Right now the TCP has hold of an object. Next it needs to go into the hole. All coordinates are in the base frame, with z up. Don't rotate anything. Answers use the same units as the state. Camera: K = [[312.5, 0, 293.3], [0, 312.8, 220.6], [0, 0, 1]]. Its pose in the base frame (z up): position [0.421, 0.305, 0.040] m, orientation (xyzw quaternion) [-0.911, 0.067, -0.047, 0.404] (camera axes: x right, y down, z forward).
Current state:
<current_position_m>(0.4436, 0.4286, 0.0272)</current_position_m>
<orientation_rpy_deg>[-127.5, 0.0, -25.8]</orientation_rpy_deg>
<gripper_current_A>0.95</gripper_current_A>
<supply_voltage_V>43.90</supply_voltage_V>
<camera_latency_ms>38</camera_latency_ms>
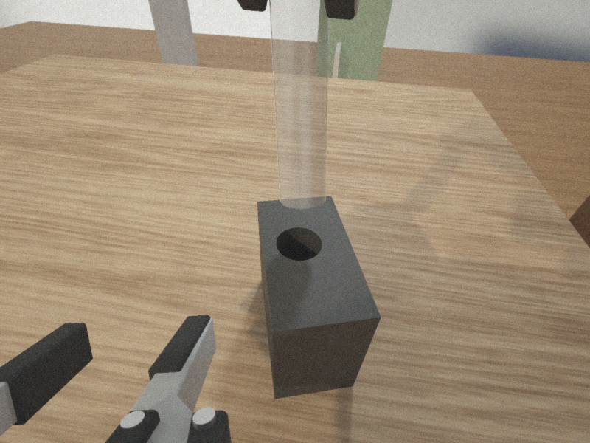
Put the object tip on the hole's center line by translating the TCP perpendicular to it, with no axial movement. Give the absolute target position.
(0.4421, 0.4239, 0.0272)

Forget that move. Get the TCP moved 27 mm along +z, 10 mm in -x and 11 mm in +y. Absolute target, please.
(0.4336, 0.4396, 0.0542)
